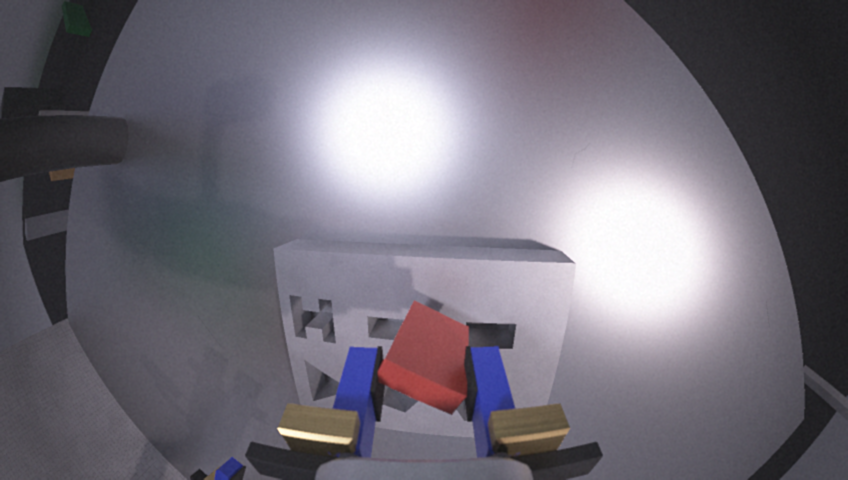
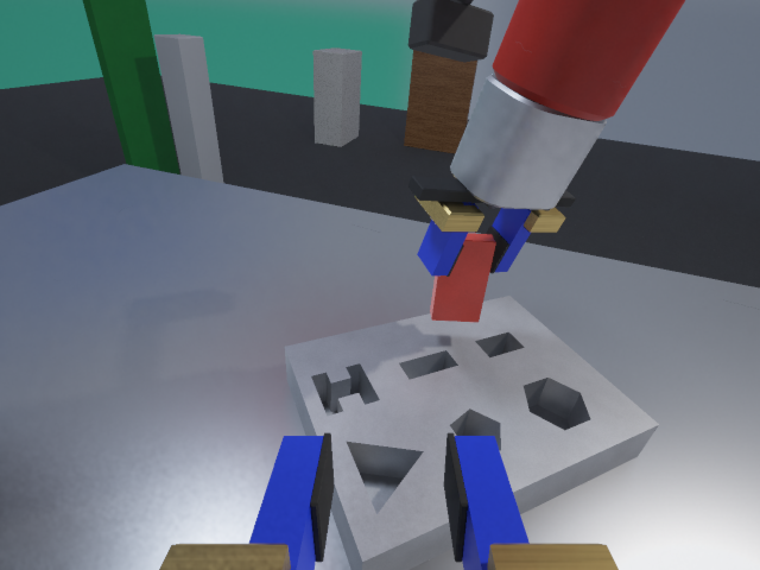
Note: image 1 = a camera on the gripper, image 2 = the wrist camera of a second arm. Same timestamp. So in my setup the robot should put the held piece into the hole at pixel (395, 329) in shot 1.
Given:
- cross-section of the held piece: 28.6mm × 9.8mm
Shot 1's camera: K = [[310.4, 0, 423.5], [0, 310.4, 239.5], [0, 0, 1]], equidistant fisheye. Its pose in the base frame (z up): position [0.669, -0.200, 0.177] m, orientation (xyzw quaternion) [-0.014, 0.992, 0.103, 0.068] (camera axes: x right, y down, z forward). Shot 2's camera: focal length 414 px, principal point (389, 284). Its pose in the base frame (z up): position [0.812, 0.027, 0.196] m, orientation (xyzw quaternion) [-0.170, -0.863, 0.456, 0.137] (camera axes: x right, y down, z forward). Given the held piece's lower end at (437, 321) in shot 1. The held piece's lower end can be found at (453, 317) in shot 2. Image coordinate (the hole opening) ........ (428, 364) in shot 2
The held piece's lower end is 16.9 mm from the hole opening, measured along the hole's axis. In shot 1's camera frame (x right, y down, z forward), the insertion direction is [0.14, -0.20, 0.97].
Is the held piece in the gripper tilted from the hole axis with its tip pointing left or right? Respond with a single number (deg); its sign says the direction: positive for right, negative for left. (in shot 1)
1

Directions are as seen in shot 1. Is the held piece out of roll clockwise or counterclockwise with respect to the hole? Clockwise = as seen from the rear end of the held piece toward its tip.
Clockwise

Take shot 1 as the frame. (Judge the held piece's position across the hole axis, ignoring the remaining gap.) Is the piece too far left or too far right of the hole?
right

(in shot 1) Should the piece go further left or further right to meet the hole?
left

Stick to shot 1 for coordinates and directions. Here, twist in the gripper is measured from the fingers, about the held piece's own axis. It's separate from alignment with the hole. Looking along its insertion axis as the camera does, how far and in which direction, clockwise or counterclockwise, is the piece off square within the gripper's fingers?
It's 26° clockwise off square in the fingers.

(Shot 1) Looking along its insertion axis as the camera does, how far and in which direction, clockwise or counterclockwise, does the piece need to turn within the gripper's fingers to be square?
It needs to turn 26° counterclockwise in the fingers.

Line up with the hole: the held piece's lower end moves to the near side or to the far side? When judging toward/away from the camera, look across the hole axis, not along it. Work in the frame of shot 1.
Far side

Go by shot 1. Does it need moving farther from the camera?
Yes.
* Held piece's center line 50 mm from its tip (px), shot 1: (421, 382)
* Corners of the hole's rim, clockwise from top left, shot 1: (367, 316), (425, 321), (424, 343), (368, 337)
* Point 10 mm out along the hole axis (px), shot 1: (391, 338)
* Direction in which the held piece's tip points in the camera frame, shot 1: [0.14, -0.17, 0.98]
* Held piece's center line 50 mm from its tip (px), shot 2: (467, 242)
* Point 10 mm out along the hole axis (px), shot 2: (431, 351)
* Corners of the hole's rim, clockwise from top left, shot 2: (398, 363), (446, 350), (458, 365), (409, 379)
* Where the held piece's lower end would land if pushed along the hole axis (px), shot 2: (449, 338)
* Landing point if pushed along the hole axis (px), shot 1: (440, 307)
